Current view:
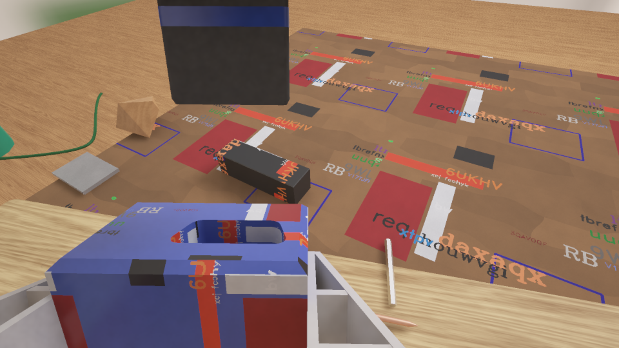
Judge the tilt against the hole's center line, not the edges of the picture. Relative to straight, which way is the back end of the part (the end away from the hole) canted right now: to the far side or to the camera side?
Camera side

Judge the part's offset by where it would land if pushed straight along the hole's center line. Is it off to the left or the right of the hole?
right

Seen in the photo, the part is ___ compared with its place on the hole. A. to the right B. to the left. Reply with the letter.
A

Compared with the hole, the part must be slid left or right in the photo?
Left
